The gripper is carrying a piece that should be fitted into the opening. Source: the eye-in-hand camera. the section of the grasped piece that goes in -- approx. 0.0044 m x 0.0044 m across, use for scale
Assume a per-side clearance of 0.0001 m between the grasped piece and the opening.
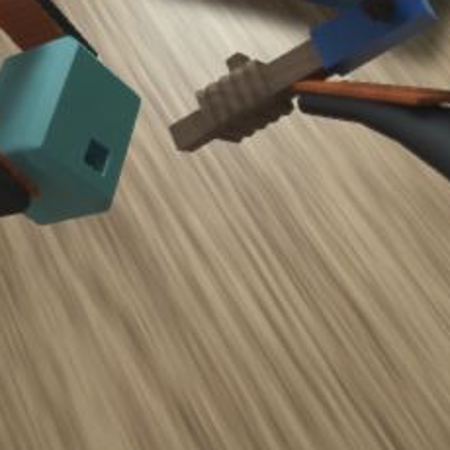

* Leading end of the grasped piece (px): (179, 140)
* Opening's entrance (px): (97, 156)
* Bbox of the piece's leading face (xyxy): [167, 126, 190, 153]
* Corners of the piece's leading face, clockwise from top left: (167, 126), (181, 129), (190, 153), (177, 151)
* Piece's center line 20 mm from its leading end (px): (280, 81)
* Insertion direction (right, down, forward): [-0.87, 0.25, 0.43]
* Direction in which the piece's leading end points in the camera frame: [-0.84, 0.49, 0.22]
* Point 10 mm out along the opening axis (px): (143, 144)
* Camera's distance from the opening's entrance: 14.7 cm
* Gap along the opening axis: 15.2 mm
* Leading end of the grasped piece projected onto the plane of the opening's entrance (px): (110, 157)
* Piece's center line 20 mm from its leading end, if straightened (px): (282, 114)
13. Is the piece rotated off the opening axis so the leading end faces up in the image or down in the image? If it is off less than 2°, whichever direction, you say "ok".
Down
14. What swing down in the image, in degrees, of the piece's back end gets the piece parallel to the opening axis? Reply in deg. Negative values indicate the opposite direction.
+14.7
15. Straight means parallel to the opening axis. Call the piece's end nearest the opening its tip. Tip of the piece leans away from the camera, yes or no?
No
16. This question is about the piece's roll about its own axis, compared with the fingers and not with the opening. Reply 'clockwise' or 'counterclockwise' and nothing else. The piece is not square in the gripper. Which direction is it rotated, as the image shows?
clockwise
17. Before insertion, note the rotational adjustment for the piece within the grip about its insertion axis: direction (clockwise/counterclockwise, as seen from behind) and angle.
Counterclockwise, 13.0°
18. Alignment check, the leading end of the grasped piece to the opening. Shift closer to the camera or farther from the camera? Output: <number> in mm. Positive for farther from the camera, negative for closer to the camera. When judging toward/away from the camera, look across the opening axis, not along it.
-2.9
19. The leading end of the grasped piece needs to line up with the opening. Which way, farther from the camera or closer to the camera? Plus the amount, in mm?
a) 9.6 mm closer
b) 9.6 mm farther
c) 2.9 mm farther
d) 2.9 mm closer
d
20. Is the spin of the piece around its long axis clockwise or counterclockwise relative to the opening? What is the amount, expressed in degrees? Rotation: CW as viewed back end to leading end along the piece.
29.7° counterclockwise
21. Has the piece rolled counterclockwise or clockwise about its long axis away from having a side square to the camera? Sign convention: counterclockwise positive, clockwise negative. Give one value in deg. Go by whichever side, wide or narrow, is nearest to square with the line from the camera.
-19.1
